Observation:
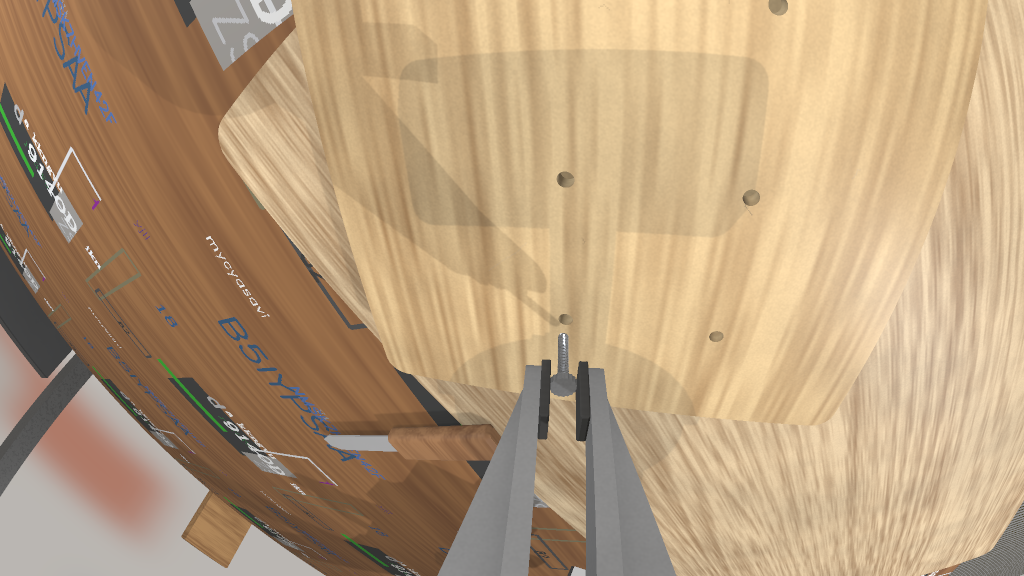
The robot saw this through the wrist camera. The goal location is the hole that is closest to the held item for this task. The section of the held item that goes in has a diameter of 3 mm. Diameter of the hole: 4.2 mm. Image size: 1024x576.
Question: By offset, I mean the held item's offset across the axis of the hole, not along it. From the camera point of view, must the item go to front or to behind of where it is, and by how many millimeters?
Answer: To front, 3.9 mm

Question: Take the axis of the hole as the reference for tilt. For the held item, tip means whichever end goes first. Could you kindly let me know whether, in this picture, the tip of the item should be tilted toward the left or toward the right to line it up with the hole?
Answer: The tip should be tilted toward the right.

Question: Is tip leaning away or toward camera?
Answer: away

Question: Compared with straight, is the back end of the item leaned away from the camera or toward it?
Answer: Toward the camera

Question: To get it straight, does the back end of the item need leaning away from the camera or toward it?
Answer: Away from the camera
